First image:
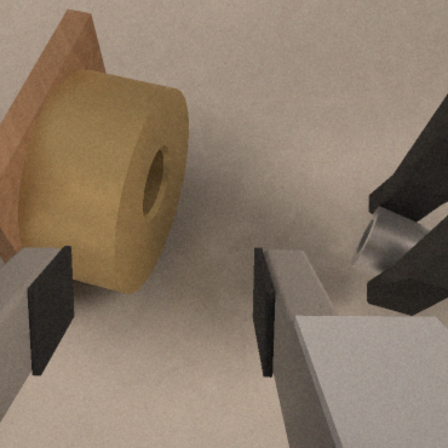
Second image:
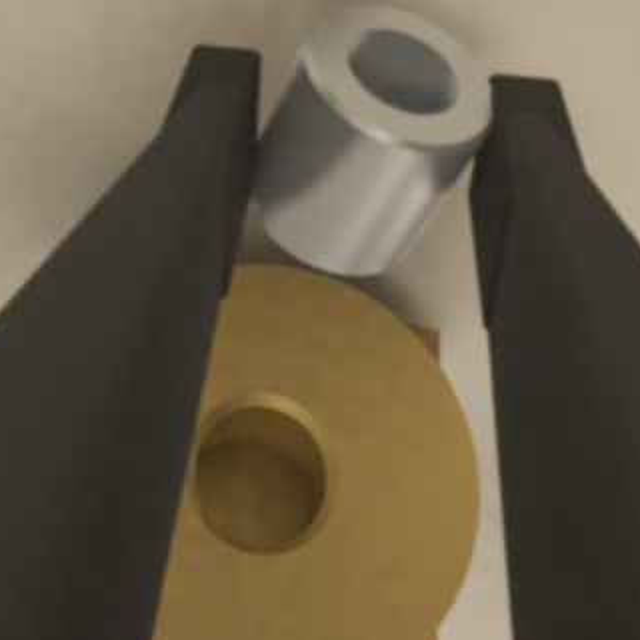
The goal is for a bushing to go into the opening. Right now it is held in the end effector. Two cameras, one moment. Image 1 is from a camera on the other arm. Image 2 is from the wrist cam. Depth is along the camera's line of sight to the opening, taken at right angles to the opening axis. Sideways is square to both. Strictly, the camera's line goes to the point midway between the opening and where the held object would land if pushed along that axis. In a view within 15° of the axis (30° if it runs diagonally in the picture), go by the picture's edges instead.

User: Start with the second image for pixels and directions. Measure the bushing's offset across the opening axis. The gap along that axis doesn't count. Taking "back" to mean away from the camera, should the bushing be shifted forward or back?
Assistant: forward
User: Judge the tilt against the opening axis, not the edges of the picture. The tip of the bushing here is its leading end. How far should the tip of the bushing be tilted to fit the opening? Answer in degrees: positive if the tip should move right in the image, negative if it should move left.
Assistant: +3.9°
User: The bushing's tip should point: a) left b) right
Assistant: b
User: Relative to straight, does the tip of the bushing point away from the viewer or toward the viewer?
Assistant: toward
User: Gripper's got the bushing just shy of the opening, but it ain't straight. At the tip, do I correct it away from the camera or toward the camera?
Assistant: Away
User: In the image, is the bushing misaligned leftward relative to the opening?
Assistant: Yes
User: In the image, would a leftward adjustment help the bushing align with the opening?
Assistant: No
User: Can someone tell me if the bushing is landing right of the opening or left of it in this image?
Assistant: It's landing left of it.
